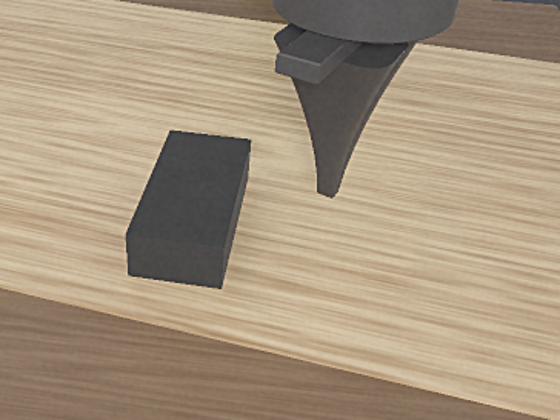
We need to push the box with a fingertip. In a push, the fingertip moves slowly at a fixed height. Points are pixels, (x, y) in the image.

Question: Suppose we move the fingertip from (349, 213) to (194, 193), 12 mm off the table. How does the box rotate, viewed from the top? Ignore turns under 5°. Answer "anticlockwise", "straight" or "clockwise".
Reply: anticlockwise
